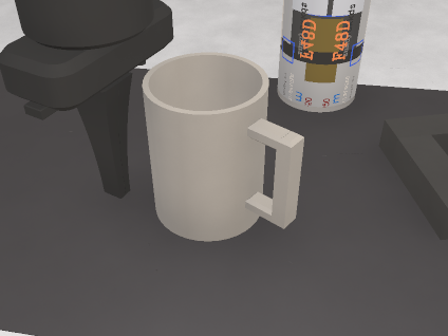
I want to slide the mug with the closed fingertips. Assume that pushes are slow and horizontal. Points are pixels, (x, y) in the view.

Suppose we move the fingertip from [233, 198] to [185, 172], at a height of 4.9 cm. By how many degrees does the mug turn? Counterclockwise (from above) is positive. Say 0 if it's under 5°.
-24
